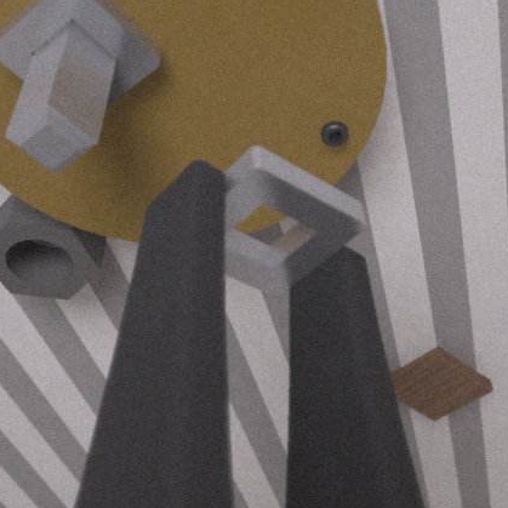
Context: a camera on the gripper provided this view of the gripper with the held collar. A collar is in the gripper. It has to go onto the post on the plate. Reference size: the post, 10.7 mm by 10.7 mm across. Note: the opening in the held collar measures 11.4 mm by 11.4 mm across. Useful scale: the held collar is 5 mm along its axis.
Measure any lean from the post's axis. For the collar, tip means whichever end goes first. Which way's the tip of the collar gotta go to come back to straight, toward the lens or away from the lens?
Away

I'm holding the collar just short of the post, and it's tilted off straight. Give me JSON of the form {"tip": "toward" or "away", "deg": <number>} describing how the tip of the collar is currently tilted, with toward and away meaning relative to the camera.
{"tip": "toward", "deg": 3}

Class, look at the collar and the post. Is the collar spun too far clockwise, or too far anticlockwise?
anticlockwise

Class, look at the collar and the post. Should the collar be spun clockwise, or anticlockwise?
clockwise

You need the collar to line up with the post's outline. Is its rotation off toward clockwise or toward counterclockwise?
It's off toward counterclockwise.

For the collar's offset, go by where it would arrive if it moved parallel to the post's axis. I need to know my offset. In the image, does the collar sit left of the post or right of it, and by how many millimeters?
Right of it, 36.0 mm

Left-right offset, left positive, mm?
-36.0 mm

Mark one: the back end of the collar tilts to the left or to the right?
right

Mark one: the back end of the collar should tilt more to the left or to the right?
left

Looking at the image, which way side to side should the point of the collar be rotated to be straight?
Right

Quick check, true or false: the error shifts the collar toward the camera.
False
